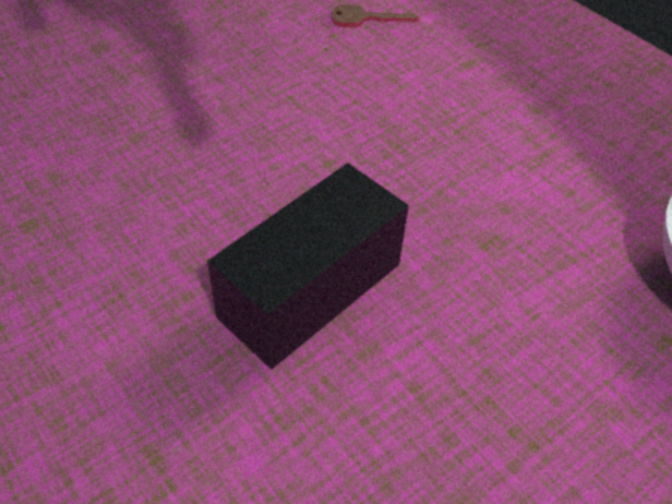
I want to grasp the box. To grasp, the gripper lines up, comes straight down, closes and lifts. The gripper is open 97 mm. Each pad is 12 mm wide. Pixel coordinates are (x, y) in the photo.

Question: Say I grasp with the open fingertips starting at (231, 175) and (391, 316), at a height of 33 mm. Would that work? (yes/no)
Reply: yes
